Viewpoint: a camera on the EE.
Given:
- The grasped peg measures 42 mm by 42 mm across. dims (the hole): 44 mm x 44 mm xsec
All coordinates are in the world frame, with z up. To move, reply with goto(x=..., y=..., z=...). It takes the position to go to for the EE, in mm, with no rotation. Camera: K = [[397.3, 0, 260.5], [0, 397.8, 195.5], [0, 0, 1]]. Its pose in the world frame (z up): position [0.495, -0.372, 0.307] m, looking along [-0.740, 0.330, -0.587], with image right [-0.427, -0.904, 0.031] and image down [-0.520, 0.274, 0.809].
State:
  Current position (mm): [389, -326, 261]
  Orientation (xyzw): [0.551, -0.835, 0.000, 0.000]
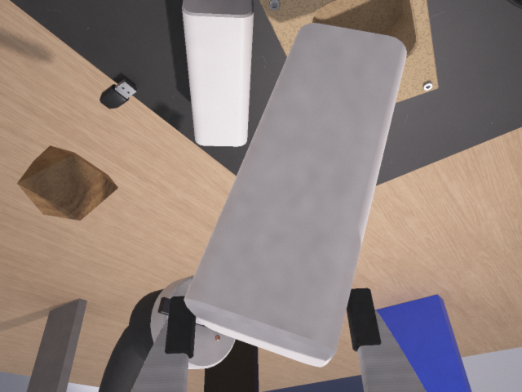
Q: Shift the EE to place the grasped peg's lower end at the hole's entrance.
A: goto(x=375, y=-338, z=224)
